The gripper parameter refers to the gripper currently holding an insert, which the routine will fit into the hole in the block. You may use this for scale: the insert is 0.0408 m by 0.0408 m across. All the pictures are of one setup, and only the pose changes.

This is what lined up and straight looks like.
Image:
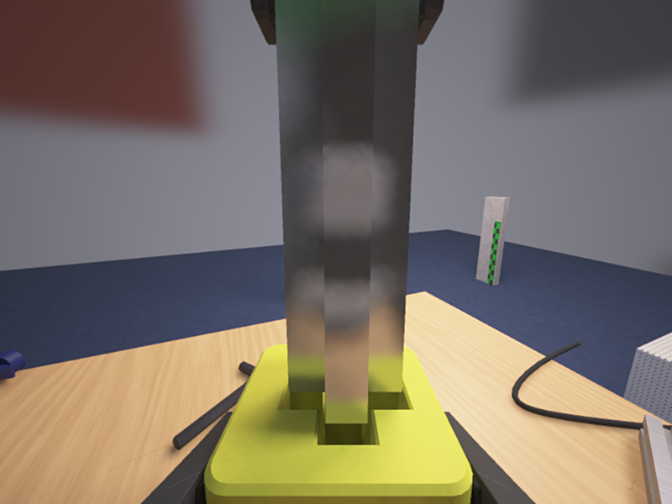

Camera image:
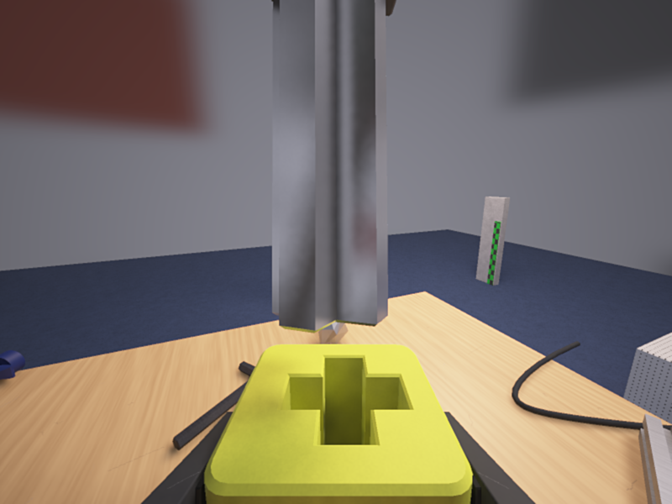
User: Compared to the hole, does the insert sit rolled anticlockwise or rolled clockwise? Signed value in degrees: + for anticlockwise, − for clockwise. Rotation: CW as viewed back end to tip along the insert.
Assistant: -25

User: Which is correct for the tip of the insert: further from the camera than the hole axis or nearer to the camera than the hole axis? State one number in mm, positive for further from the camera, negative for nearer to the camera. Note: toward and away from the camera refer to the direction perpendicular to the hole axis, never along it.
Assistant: -0.8

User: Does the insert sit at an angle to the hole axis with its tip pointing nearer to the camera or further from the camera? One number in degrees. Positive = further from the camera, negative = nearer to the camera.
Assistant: -11

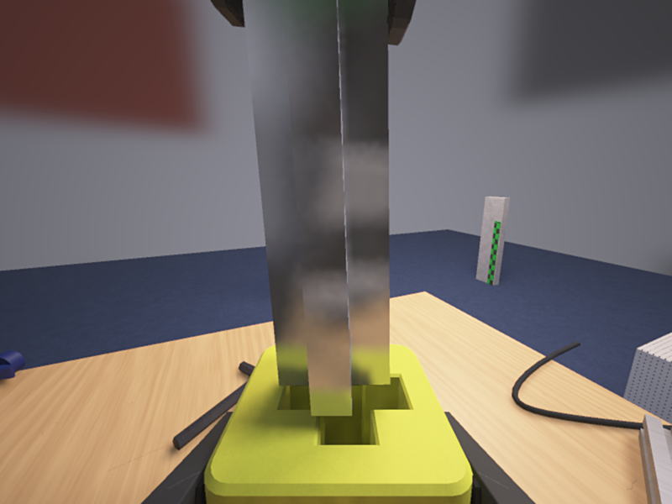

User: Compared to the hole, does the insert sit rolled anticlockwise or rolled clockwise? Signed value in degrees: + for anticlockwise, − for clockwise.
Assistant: -2

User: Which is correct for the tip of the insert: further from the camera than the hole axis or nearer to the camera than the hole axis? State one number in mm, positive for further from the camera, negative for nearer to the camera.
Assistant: 2.1

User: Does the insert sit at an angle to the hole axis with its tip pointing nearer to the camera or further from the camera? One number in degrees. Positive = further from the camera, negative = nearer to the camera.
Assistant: 1

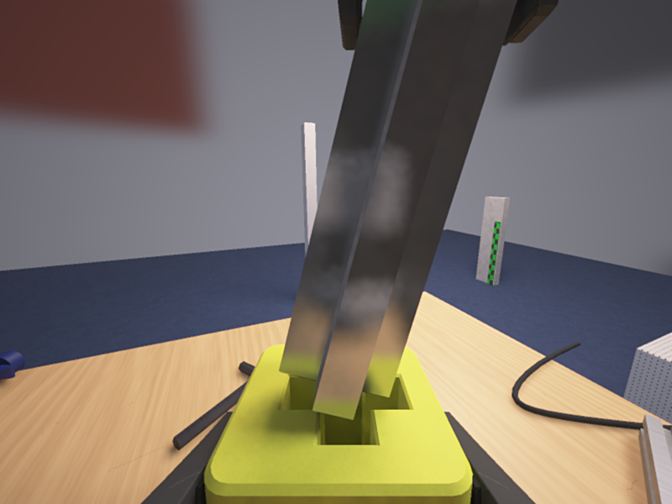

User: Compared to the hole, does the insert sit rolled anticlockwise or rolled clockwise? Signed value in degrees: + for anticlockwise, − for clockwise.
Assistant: -1

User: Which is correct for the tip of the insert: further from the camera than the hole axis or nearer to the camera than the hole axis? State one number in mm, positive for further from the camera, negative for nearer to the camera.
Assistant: 0.0

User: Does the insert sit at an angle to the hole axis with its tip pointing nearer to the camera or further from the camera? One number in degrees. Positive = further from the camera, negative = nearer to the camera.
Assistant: 0

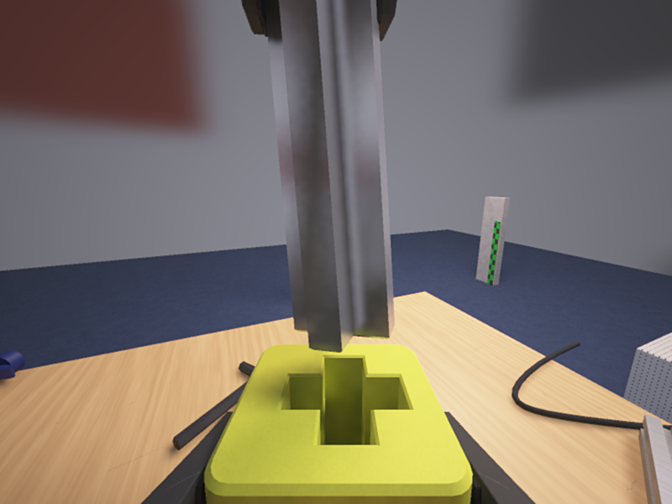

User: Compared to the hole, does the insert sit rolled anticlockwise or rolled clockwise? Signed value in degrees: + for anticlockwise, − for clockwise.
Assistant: -20

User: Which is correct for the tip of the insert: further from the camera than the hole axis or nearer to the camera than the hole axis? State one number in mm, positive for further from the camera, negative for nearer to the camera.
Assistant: 13.9

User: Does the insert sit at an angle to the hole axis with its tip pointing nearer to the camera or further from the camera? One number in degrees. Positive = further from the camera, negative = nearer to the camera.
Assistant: -4

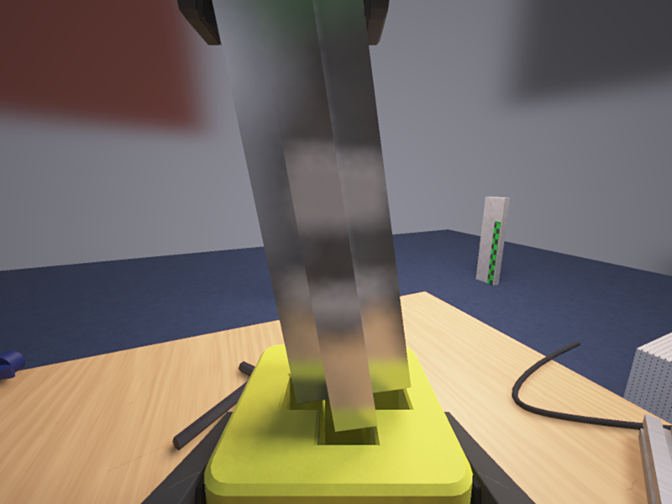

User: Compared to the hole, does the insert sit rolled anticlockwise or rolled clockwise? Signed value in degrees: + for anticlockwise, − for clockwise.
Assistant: 0

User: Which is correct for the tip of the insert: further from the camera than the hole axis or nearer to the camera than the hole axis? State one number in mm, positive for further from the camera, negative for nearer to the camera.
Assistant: -1.8

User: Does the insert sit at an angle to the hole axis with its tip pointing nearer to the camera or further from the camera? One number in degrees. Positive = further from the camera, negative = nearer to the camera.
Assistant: 1

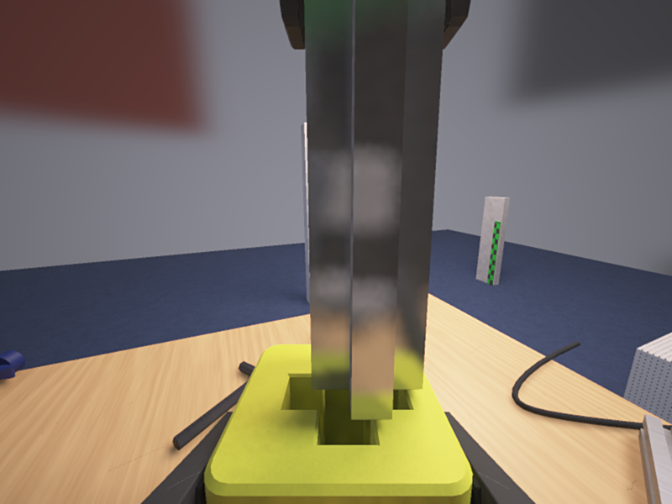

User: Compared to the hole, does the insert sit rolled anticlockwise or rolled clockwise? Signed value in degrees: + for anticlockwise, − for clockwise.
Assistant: 0

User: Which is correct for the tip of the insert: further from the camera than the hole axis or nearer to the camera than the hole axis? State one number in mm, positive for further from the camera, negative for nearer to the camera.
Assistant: 2.5

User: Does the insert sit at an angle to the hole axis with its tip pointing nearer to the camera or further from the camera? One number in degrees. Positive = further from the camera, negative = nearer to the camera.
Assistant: 0

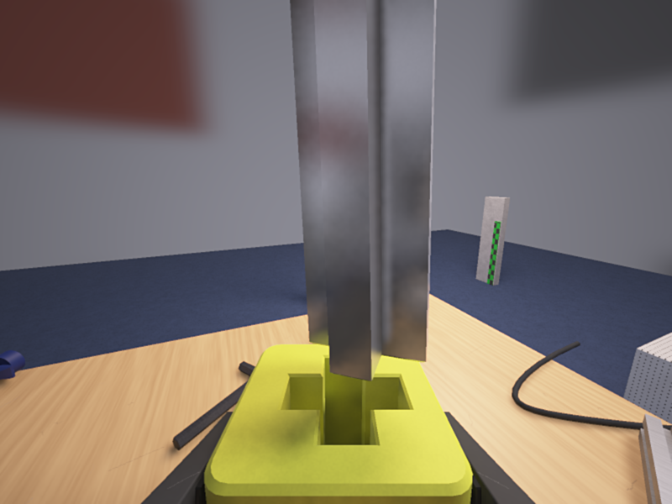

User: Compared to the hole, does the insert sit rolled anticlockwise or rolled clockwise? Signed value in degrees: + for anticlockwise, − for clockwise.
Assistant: -21

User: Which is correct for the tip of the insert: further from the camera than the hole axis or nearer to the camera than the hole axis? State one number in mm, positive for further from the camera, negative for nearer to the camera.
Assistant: -2.4
